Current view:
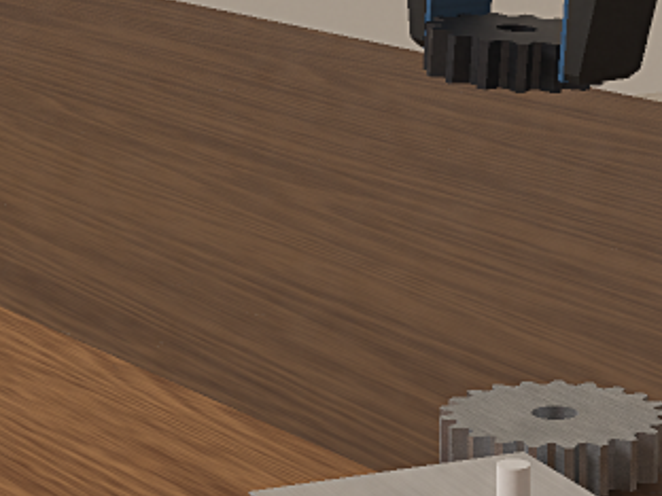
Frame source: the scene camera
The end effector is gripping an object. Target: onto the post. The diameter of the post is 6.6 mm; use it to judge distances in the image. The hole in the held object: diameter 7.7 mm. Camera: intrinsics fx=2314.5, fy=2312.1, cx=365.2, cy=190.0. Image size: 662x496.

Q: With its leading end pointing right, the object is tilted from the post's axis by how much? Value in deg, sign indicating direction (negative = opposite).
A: -4
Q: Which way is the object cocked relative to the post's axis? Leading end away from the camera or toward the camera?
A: away
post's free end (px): (513, 464)
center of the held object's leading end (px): (513, 75)
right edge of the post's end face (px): (530, 464)
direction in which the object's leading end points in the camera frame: [-0.05, 0.97, 0.24]
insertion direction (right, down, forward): [0.01, 0.98, 0.20]
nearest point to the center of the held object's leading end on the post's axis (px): (513, 75)
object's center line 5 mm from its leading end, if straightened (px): (513, 48)
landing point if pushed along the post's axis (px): (512, 464)
